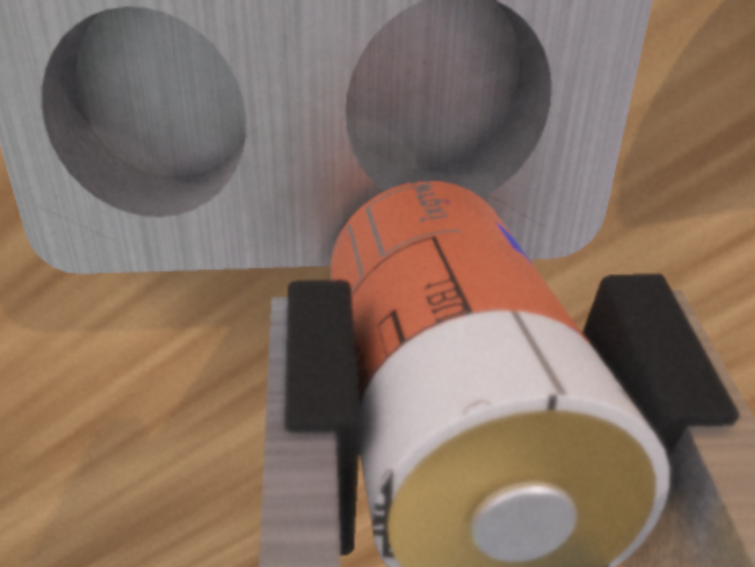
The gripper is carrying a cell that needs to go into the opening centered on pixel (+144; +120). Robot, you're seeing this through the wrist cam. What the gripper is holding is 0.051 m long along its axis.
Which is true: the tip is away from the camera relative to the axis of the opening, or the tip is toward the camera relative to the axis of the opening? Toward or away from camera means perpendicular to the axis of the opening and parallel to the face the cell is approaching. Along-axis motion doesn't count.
away
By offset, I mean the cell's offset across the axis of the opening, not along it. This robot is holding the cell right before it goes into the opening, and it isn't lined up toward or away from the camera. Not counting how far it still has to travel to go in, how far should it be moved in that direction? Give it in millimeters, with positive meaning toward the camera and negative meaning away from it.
+17.4 mm
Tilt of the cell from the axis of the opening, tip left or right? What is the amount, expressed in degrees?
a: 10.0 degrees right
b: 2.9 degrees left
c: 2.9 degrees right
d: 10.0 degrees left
b
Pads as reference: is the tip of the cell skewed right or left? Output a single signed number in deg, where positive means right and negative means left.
-3.0
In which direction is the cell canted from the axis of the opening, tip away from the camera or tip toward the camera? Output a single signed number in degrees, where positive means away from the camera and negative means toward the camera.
0.6
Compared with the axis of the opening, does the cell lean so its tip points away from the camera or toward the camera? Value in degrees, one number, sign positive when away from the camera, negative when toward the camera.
0.6
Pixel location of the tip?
(418, 267)
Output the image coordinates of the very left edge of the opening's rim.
(42, 112)
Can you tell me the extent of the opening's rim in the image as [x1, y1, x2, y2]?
[42, 7, 246, 216]
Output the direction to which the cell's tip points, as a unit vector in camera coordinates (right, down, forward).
[-0.05, -0.57, 0.82]
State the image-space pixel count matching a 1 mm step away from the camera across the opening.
7.9
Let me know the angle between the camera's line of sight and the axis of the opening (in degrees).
19.2 degrees
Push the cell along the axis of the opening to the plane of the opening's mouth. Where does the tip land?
(417, 262)
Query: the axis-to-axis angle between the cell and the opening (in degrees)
3.0 degrees
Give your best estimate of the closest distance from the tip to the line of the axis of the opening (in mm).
42.6 mm
